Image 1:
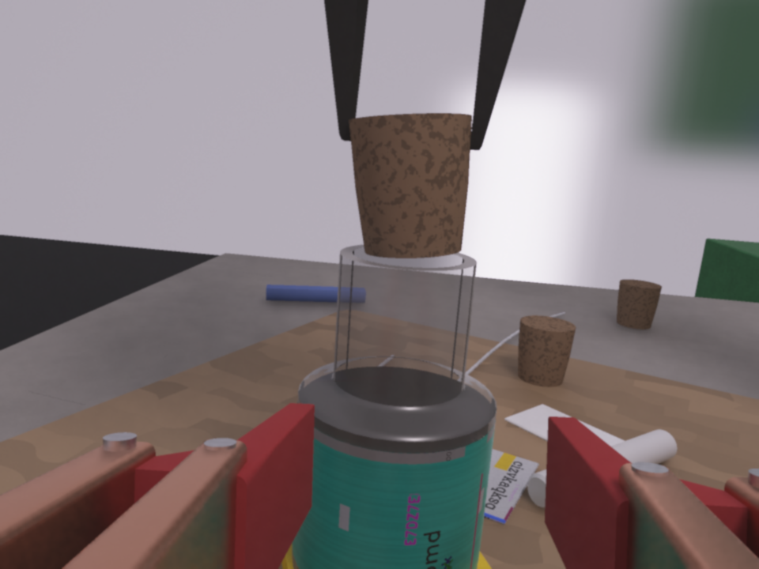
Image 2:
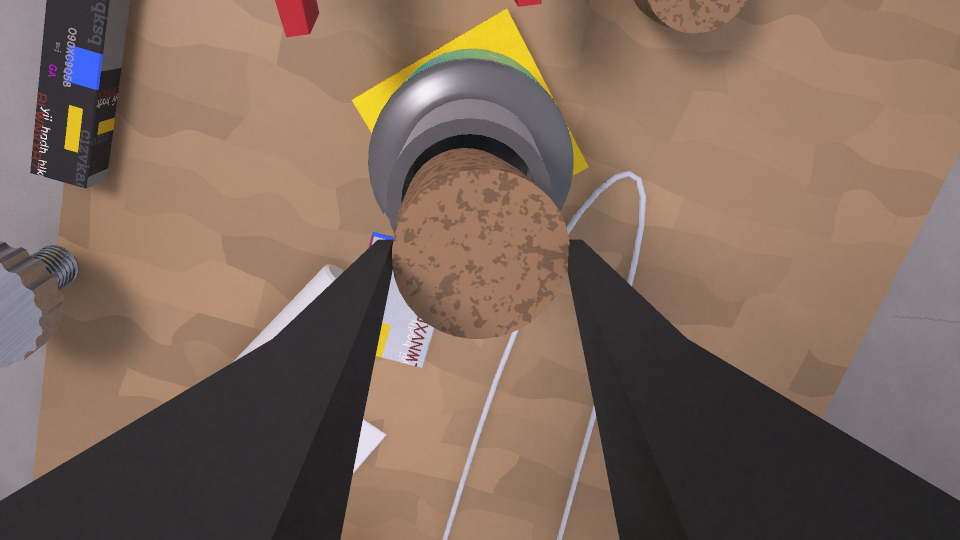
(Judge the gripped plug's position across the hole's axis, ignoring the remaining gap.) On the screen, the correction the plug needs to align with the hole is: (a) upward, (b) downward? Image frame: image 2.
(a) upward
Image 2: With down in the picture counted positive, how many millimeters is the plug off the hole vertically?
0.6 mm
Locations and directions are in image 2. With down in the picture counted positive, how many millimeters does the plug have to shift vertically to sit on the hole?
-0.6 mm
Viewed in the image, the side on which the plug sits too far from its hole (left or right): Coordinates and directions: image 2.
Left
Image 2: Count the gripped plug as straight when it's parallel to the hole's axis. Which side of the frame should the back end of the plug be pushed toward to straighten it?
Left
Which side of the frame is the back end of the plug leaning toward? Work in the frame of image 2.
Right
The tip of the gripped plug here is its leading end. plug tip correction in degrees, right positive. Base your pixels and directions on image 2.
6
